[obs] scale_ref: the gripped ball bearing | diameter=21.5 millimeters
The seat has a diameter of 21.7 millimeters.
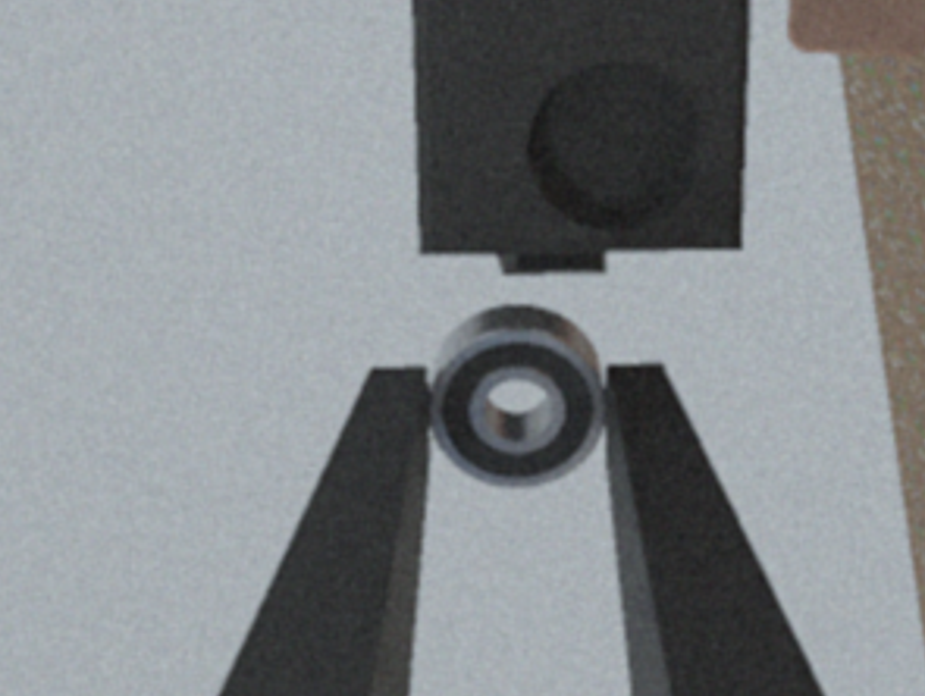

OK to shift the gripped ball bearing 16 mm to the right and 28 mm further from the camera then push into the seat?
Not yet. That move goes the wrong way. Move the gripped ball bearing 16 mm to the right and 28 mm nearer to the camera. Then push it straight in.
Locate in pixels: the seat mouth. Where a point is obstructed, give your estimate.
(616, 147)
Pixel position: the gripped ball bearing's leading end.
(517, 382)
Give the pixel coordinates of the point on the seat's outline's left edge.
(528, 160)
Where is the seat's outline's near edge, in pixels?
(604, 62)
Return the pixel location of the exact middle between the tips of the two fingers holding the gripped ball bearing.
(517, 408)
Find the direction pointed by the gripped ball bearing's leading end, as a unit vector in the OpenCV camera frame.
[-0.02, -0.24, 0.97]
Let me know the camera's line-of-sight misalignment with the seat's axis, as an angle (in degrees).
19
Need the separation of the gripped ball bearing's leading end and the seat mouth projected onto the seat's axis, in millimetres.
3
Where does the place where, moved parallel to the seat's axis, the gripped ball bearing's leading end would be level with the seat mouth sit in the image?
(516, 370)
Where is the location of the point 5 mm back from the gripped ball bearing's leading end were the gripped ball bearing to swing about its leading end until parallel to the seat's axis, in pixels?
(518, 403)
